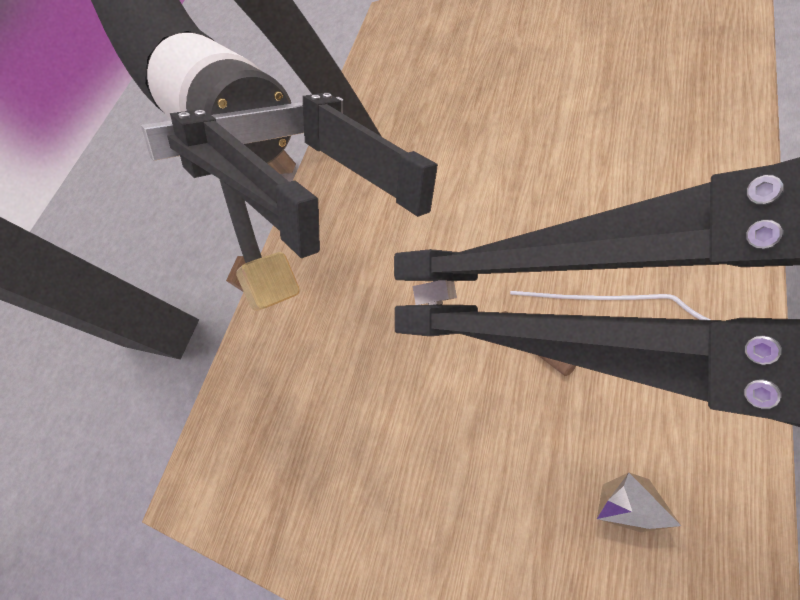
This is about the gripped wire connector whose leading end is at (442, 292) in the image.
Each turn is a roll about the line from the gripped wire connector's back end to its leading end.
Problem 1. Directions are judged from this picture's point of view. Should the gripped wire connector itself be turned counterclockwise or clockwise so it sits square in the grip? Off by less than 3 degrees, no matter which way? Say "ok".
Clockwise
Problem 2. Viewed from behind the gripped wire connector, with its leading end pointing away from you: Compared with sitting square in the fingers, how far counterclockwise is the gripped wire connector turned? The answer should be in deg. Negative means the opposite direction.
11
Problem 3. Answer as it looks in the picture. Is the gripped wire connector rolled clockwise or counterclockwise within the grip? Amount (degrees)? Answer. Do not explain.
Counterclockwise, 11 degrees
